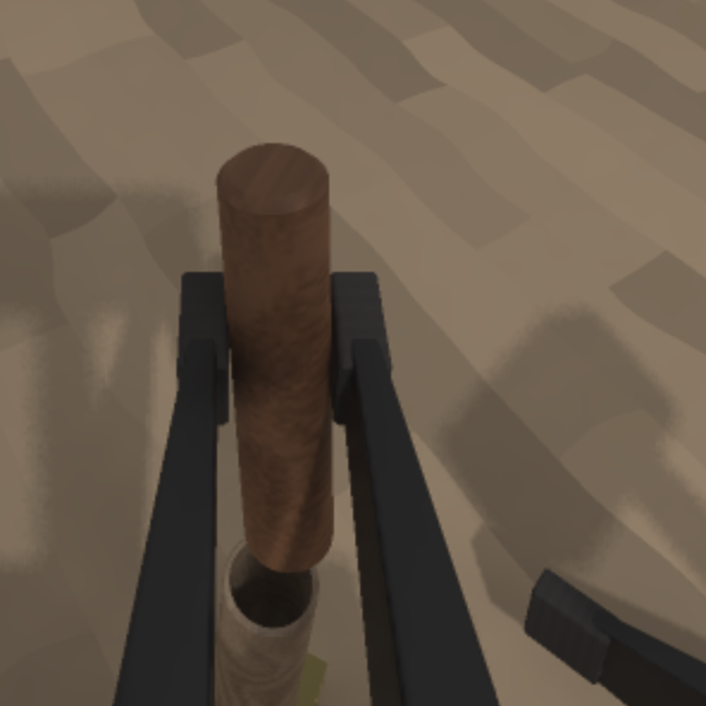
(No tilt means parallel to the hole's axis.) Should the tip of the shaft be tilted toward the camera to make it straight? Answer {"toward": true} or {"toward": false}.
{"toward": false}
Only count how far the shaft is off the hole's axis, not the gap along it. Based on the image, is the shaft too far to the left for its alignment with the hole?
No
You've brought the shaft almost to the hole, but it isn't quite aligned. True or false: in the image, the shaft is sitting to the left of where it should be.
False
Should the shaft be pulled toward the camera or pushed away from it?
pushed
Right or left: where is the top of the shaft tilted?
left
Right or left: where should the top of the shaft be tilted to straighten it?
right
